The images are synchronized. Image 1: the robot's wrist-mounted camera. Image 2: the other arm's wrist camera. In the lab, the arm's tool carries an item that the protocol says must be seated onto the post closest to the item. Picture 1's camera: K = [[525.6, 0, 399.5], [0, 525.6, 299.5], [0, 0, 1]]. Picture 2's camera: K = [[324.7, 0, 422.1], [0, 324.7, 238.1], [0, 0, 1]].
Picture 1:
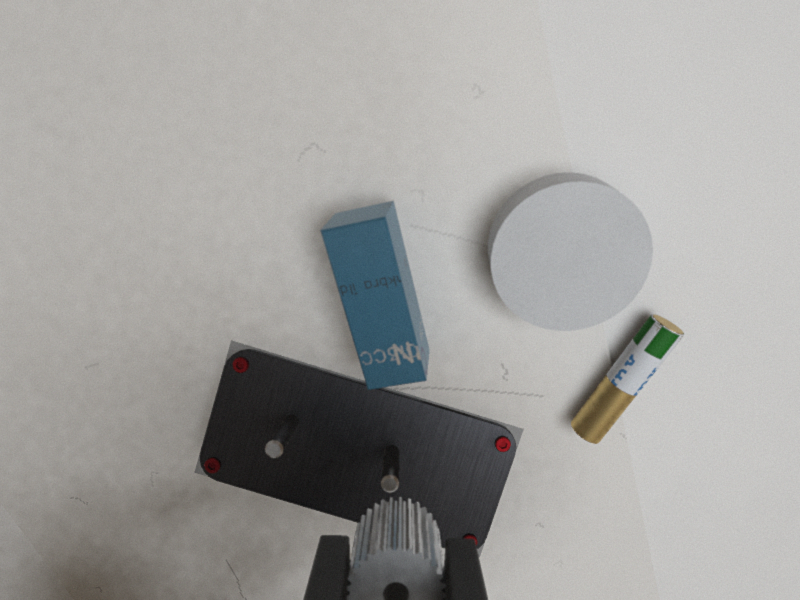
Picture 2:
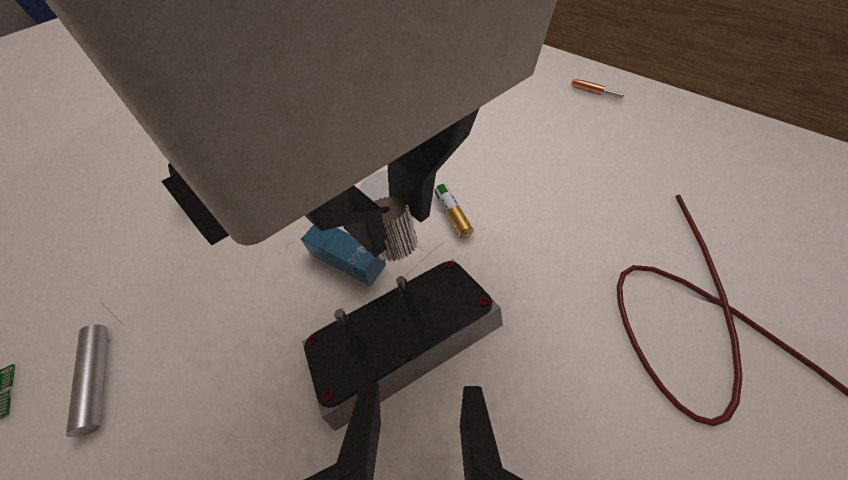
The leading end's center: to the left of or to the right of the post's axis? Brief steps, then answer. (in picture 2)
Leading end at [396, 245], post at [400, 278]
Gap along the axis ≈ 22.9 mm
Pushed straight on, it lands at [407, 277]
Its miss has a component of 6.9 px to the right
Scale that way ≈ 1.92 px/mm
Offset = 6.9 / 1.92 = 3.6 mm
So: Right
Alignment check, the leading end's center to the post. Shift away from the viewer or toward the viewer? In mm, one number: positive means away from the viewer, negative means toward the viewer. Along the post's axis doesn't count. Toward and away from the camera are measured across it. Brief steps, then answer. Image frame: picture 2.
Picture 2: leading end at [396, 245], post at [400, 278]
Picture 1: leading end at [397, 537], post at [389, 484]
Let g be the gap along the axis, d the offset away from picture 2's camera, and s the offset to the right in picture 2
s ≈ 3.6 mm
In picture 2 it looks 15.2 mm out along the axis: 0.71 g + 0.71 d - 0.01 s = 15.2
In picture 1 it looks 12.2 mm out along the axis: 0.43 g - 0.82 d + 0.38 s = 12.2
Solving: g = 22.7 mm, d = -1.3 mm
So: 1.3
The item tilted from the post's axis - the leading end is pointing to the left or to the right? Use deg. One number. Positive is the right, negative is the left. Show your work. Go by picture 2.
Leading end at [396, 245]
20 mm back along its center line: [384, 212]
If it were straight, that would be at [384, 212]
The difference has a component of 0.0 px to the right
At about 2.3 px/mm, that's 0.0 / 2.3 = 0.0 mm
Its tail end leans asin(0.0 / 20) = 0° that way
So: 0
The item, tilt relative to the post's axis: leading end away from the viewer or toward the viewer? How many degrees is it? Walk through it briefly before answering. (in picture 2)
Leading end at [396, 245]
20 mm back along its center line: [384, 212]
If it were straight, that would be at [384, 212]
The difference has a component of 0.0 px toward the viewer
At about 1.26 px/mm, that's 0.0 / 1.26 = 0.0 mm
Its tail end leans asin(0.0 / 20) = 0° that way
So: 0°
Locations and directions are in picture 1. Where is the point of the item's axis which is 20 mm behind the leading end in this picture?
[396, 590]
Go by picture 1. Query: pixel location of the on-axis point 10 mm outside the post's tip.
[388, 501]
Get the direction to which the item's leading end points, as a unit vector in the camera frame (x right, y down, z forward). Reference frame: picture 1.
[0.01, -0.10, 0.99]
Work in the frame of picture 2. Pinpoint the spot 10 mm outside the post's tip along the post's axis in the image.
[395, 265]
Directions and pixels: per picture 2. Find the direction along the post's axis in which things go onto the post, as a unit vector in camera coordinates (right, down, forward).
[0.20, 0.75, 0.63]
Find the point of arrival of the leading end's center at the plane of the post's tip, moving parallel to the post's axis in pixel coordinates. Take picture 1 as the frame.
[398, 494]
